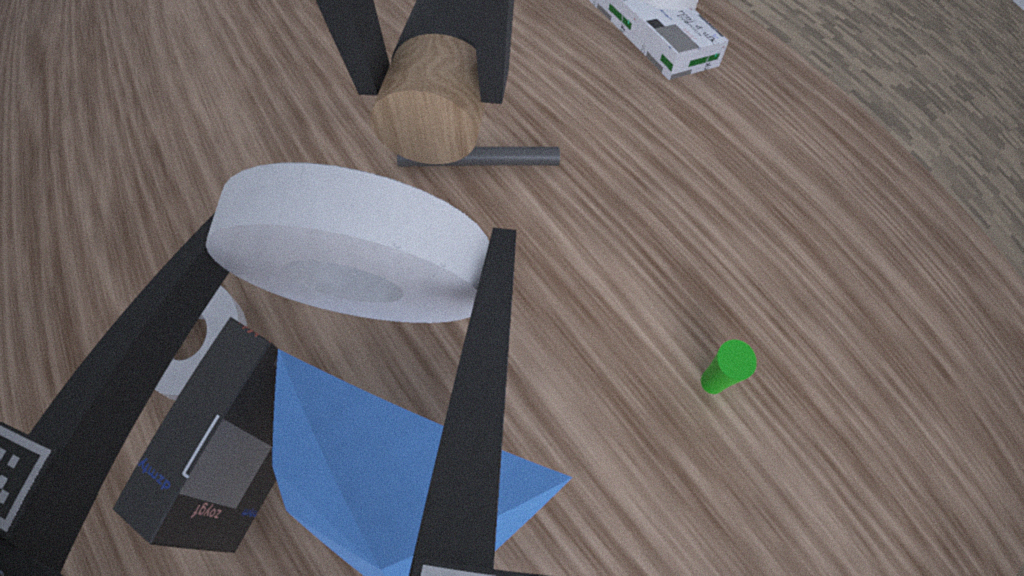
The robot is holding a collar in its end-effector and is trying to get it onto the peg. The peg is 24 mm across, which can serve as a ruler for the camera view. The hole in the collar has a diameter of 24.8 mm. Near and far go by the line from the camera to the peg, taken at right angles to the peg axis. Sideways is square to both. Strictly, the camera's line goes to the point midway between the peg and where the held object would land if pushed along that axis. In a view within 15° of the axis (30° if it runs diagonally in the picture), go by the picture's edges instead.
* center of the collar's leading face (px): (354, 231)
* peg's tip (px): (422, 129)
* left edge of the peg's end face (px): (370, 113)
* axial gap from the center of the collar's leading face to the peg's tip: 25 mm
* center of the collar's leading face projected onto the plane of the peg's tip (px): (385, 137)
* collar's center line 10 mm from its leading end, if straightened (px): (340, 275)

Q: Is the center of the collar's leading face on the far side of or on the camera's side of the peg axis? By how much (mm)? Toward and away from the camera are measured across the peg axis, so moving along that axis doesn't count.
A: far side, 7 mm

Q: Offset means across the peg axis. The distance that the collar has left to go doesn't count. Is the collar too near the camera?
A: No

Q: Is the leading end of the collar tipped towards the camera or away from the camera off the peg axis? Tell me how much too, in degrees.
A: towards, 7°

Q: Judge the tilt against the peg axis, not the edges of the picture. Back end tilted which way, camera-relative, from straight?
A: Away from the camera.

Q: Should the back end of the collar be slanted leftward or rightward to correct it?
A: It should be slanted leftward.

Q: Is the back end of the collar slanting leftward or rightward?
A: It slants rightward.
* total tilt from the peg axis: 8°
